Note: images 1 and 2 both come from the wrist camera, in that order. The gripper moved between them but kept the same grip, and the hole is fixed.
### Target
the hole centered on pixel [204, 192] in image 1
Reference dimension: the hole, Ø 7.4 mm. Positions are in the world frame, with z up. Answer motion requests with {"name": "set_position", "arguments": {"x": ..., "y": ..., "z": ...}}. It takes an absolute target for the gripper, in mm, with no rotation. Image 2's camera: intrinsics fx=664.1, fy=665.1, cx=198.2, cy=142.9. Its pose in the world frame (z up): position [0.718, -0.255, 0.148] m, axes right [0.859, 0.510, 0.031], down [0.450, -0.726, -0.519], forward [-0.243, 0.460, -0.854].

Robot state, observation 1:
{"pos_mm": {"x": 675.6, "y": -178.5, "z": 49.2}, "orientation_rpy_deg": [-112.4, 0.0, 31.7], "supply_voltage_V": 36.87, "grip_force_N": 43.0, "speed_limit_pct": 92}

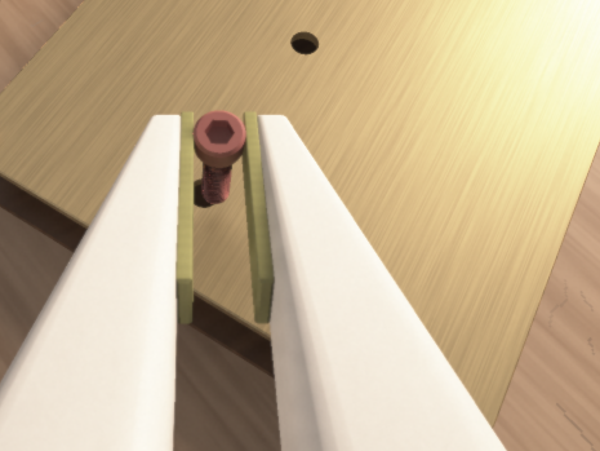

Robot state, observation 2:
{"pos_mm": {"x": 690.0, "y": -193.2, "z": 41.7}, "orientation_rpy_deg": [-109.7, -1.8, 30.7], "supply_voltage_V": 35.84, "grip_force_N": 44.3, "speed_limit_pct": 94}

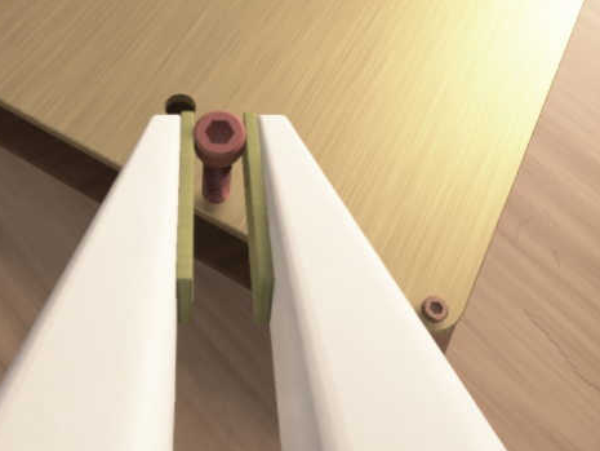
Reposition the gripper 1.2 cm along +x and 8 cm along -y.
{"name": "set_position", "arguments": {"x": 702.0, "y": -273.2, "z": 41.7}}
